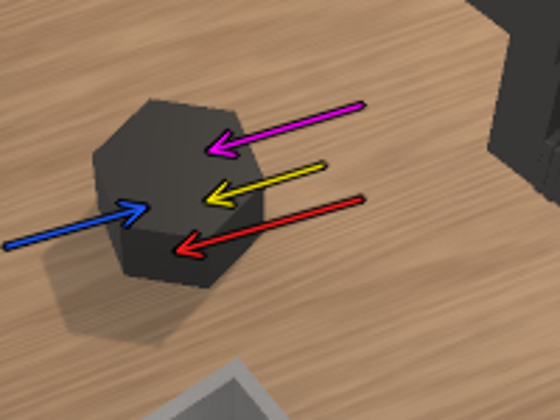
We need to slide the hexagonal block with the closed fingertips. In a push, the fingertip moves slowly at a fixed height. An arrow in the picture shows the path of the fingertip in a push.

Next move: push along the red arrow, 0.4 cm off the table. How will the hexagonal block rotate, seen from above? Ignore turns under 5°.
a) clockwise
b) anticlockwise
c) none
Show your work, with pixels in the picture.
The push goes from [361, 199] to [177, 250].
In the picture, it goes mostly left.
The center of mass is at [179, 194]. Projected to the push's height, it's at [180, 212].
The push's line passes below the center of mass.
Pushing left, below the center of mass, turns it clockwise.
Answer: a
